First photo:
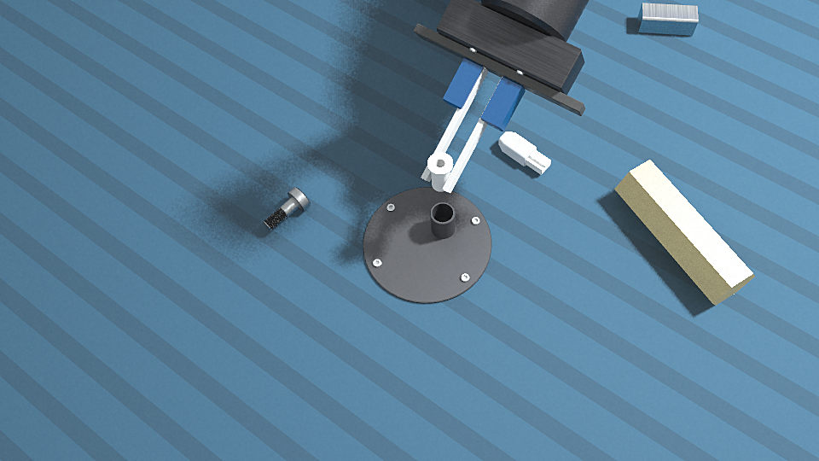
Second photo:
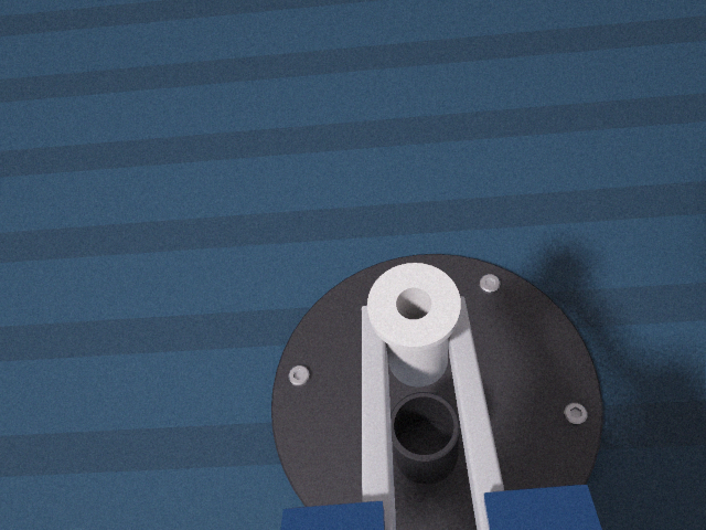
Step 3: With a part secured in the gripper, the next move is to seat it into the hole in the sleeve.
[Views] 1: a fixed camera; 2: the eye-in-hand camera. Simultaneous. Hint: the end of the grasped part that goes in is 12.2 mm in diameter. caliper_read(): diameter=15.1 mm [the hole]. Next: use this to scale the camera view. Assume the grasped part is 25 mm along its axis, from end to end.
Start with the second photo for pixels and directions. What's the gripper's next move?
It's lined up and straight, so slide it straight in.

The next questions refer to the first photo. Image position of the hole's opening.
(442, 212)

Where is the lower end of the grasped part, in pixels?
(440, 183)

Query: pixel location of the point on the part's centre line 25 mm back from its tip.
(440, 163)

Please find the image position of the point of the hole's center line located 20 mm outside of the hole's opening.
(442, 199)

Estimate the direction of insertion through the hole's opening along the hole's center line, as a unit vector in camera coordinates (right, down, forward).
[0.05, 0.45, 0.89]

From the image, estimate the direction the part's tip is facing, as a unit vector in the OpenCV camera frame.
[0.05, 0.45, 0.89]

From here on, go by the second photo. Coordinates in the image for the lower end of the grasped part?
(418, 358)

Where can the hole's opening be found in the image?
(423, 425)

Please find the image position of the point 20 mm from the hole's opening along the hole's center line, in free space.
(421, 398)

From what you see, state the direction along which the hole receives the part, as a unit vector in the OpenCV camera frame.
[0.10, 0.49, 0.87]

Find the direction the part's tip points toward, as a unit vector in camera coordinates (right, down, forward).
[0.10, 0.49, 0.87]

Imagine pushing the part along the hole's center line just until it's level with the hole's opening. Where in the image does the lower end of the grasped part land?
(423, 421)

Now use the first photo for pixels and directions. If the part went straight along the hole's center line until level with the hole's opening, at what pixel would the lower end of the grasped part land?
(442, 213)
